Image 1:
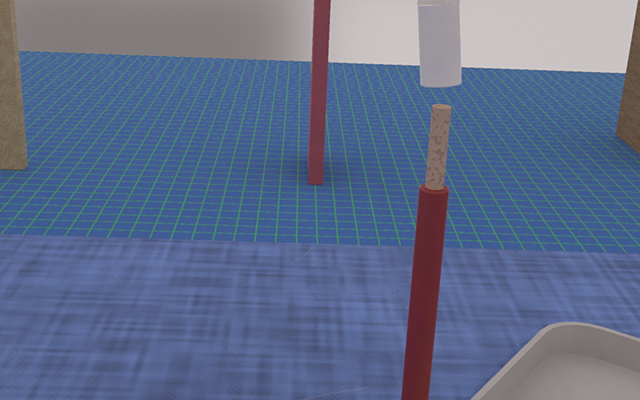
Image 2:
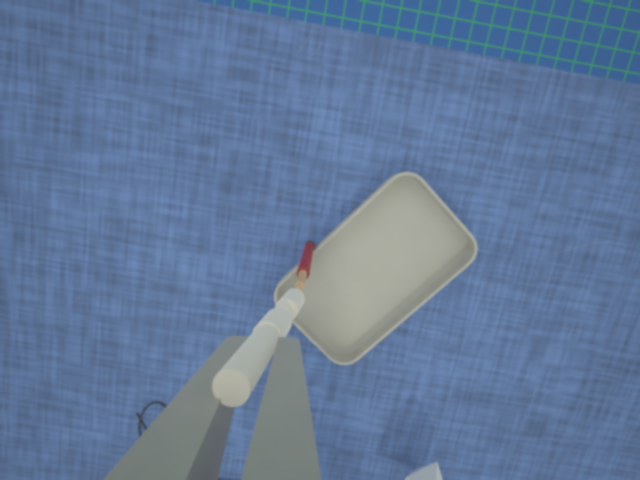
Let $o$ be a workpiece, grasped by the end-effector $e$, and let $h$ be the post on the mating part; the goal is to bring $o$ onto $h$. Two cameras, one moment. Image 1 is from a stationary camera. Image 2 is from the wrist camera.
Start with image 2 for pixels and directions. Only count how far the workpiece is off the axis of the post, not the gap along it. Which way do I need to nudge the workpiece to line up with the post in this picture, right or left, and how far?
Right, 1.3 mm
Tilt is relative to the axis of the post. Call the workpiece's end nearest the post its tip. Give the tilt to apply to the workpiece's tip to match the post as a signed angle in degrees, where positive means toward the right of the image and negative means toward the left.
-7°
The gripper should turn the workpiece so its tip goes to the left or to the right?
So the tip goes to the left.
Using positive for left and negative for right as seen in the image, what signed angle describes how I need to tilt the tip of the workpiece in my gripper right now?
7°
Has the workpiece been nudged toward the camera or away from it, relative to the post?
Away from it
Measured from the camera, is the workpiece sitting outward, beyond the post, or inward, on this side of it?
Outward
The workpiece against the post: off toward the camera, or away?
away
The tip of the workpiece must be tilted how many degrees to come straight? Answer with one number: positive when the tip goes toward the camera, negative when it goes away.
+4°
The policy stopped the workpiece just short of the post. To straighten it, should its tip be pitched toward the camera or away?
Its tip should be pitched toward the camera.
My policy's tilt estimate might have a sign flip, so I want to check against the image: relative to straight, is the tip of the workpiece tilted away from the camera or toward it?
The tip is tilted away from the camera.
